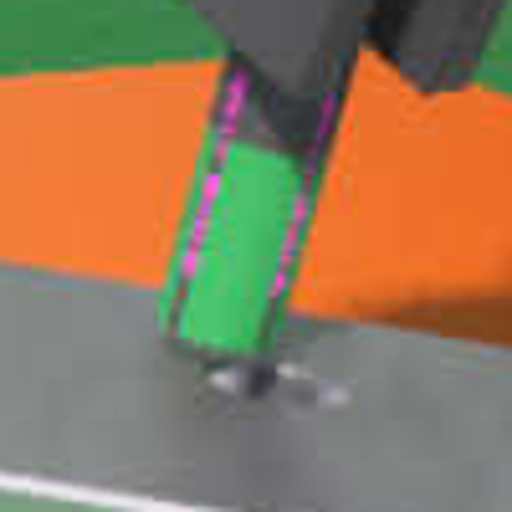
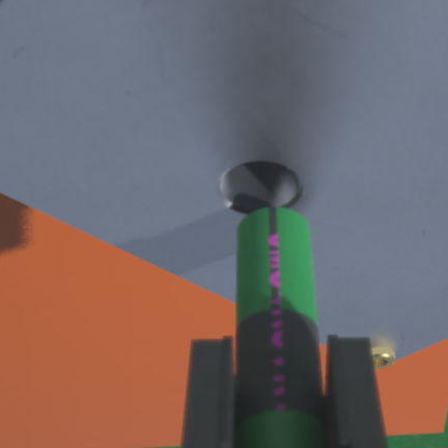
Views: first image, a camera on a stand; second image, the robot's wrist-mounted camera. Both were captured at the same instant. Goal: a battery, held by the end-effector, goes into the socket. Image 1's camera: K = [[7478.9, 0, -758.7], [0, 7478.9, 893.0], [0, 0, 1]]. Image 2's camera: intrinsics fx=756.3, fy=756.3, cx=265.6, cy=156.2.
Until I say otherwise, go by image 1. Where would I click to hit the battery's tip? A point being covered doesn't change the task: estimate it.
[215, 330]

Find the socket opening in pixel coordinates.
[275, 383]

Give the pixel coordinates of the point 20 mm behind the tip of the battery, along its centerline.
[278, 105]

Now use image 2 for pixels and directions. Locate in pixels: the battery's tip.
[273, 230]

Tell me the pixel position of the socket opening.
[259, 189]

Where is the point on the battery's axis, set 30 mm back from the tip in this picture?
[280, 425]

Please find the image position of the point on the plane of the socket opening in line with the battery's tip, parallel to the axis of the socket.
[272, 215]

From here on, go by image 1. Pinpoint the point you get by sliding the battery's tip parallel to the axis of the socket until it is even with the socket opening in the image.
[209, 362]

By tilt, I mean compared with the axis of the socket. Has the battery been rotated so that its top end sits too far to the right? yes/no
yes

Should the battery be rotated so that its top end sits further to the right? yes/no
no

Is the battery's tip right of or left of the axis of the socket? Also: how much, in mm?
left, 5.6 mm

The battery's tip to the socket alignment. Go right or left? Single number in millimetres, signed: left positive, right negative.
-5.6

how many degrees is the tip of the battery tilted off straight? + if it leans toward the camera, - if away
-5°

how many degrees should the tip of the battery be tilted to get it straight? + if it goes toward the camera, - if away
+5°

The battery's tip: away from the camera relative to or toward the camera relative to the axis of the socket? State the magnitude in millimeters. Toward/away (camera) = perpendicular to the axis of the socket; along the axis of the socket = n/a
away, 2.8 mm

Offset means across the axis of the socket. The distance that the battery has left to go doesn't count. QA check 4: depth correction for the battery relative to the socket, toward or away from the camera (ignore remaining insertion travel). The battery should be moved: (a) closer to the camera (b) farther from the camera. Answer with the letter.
a

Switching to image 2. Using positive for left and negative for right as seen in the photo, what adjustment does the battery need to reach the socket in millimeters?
+1.8 mm

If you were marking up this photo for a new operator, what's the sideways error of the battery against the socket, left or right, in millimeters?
Right, 1.8 mm
